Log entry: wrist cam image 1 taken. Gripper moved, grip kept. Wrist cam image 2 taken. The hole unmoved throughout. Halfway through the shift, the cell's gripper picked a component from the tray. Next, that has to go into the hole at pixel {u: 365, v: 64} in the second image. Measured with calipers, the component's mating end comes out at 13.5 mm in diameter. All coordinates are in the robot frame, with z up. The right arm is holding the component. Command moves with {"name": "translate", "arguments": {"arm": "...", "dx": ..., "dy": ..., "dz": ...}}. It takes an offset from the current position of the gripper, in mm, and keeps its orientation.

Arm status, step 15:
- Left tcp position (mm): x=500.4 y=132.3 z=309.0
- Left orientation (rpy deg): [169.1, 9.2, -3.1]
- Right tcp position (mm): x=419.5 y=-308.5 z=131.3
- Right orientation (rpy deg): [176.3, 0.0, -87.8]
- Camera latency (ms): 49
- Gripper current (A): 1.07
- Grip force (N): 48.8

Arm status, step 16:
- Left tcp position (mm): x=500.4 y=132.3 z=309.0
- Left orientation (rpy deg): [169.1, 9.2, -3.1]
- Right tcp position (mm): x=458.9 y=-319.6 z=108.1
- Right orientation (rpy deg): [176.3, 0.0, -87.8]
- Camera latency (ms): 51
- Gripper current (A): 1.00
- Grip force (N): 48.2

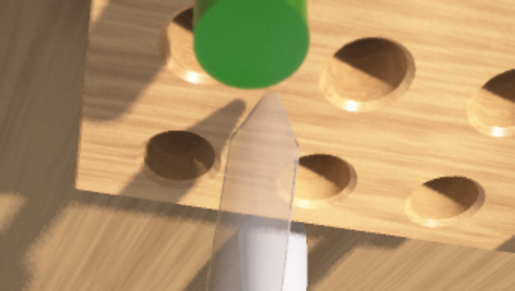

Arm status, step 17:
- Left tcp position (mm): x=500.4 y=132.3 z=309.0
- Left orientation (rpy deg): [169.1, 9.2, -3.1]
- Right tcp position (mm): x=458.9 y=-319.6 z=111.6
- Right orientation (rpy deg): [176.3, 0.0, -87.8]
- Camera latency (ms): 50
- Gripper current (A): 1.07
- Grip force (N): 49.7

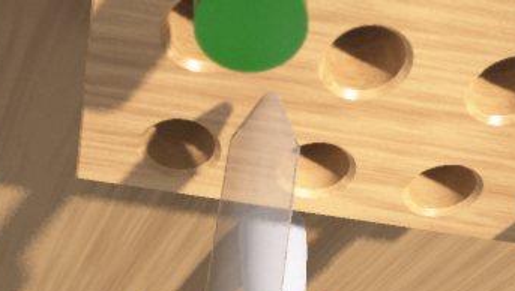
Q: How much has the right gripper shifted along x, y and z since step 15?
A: x=39.4 y=-11.1 z=-19.7
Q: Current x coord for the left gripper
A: 500.4 mm
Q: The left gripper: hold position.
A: {"name": "translate", "arguments": {"arm": "left", "dx": 0.0, "dy": 0.0, "dz": 0.0}}
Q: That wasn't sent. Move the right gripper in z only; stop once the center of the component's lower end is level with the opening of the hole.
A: {"name": "translate", "arguments": {"arm": "right", "dx": 0.0, "dy": 0.0, "dz": -11.1}}
